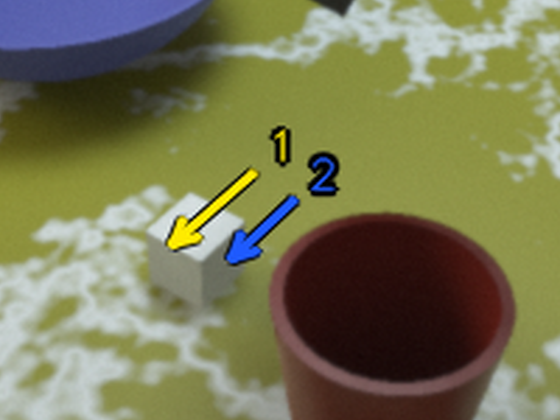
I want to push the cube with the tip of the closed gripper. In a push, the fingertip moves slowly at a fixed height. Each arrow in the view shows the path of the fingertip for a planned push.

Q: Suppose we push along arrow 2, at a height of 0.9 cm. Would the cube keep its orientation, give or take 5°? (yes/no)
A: no
